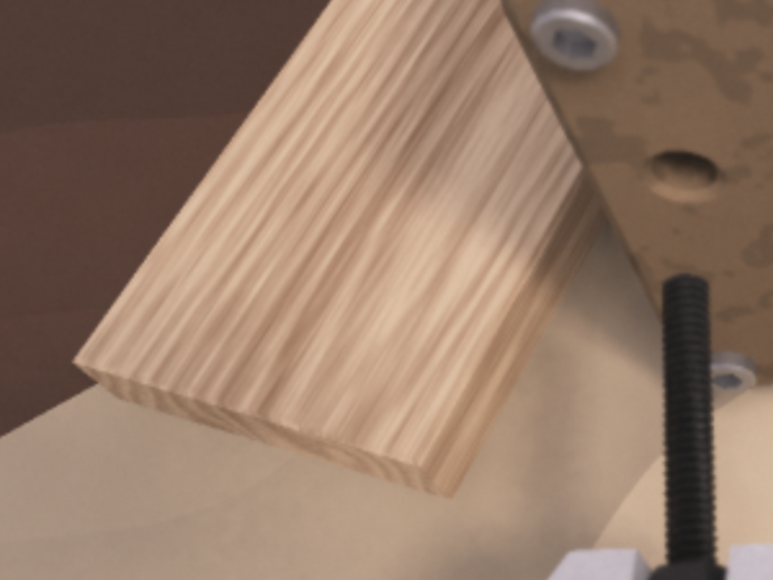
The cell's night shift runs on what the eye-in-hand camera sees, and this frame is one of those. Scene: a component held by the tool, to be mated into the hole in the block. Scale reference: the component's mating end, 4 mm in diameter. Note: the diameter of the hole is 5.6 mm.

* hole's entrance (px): (683, 177)
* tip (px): (685, 285)
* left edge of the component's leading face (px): (662, 284)
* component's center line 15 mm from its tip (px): (689, 444)
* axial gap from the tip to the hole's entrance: 8.7 mm
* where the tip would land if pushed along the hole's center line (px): (694, 200)
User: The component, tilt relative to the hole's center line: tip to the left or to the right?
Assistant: left
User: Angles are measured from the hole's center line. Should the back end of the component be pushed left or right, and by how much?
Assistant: Left, 6°
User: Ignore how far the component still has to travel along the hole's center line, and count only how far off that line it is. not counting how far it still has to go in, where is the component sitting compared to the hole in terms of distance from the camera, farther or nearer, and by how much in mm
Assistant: farther, 3.1 mm
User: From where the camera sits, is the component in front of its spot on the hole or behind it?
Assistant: behind
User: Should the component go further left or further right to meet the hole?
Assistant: left
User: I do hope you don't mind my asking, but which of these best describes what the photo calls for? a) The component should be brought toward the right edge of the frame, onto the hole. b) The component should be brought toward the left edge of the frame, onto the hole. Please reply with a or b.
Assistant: b
